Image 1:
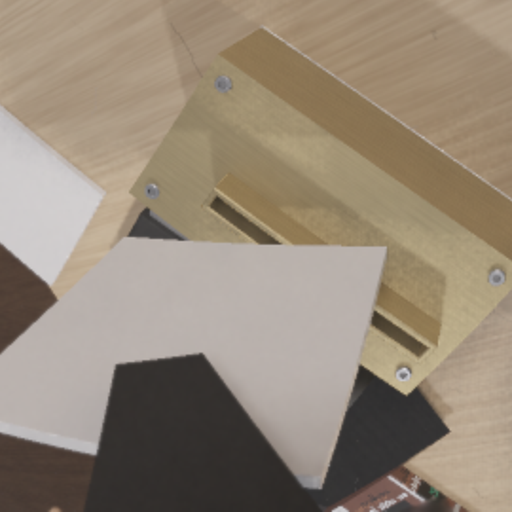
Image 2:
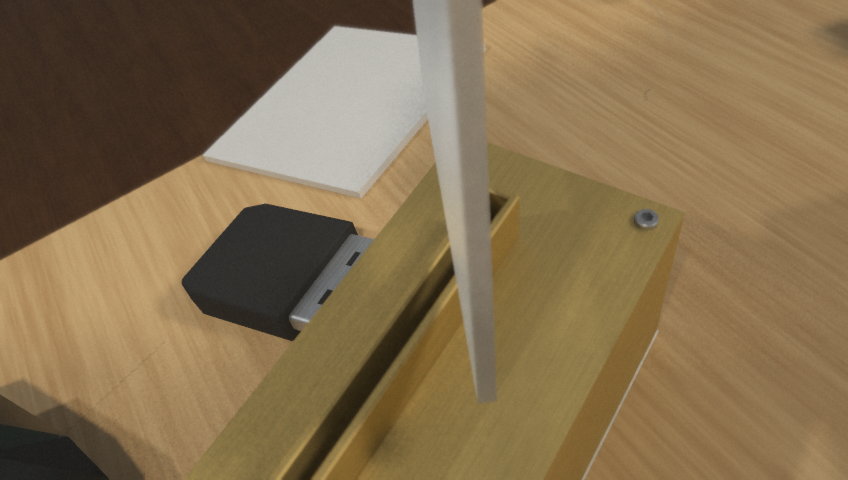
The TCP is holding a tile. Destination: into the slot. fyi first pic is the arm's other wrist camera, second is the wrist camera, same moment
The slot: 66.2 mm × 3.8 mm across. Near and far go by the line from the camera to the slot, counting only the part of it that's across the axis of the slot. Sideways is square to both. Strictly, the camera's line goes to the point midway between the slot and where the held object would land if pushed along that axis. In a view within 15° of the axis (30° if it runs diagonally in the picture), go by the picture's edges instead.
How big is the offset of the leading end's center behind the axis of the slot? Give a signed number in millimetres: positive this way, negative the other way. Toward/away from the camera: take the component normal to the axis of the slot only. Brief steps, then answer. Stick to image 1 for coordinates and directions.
Image 1: leading end at (250, 248), slot at (318, 280)
Image 2: leading end at (454, 224), slot at (399, 331)
Let g be the gap along the axis, d the offset away from image 1's camera, and s the offset to the right in image 1
s ≈ -18.5 mm
In image 1 it looks -0.1 mm out along the axis: 0.51 g + 0.86 d + 0.08 s = -0.1
In image 2 it looks 11.5 mm across the axis (right is positive): -0.85 d - 0.53 s = 11.5
Solving: g = 6.1 mm, d = -2.0 mm
Final answer: -2.0
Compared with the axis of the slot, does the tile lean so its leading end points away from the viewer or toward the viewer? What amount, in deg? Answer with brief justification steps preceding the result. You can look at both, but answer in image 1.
Leading end at (250, 248)
30 mm back along its center line: (210, 311)
If it were straight, that would be at (204, 308)
The difference has a component of 0.0 px toward the viewer
At about 3.91 px/mm, that's 0.0 / 3.91 = 0.0 mm
Its back end leans asin(0.0 / 30) = 0° that way
Final answer: 0°
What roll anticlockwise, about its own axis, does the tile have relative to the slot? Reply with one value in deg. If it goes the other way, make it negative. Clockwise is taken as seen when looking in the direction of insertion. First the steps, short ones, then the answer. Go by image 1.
Across its leading end, its midline runs from (125, 241) to (386, 250)
Matched to the slot, that would run from (141, 170) to (358, 322)
So it's rolled about 37° anticlockwise
Final answer: 37
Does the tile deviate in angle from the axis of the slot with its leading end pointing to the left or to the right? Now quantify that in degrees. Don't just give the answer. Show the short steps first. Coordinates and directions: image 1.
Leading end at (250, 248)
30 mm back along its center line: (210, 311)
If it were straight, that would be at (204, 308)
The difference has a component of 6.0 px to the right
At about 4.82 px/mm, that's 6.0 / 4.82 = 1.2 mm
Its back end leans asin(1.2 / 30) = 2° that way, so its leading end points to the left
Final answer: 2° left
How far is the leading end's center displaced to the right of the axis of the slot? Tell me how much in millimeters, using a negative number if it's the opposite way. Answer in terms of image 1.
-18.5
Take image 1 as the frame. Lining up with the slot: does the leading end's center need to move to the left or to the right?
Right
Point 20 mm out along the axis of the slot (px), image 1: (298, 321)
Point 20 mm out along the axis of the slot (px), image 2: (387, 250)
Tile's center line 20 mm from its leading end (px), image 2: (447, 137)
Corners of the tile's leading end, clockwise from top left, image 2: (423, 91), (437, 89), (496, 400), (477, 403)
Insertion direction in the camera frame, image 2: [0.07, 0.64, 0.76]
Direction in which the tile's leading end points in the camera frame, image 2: [0.08, 0.61, 0.79]
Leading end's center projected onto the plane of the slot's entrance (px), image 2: (456, 249)
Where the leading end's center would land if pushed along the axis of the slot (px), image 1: (257, 237)
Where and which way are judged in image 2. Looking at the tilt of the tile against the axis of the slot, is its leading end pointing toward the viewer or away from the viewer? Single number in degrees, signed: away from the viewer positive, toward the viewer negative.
2
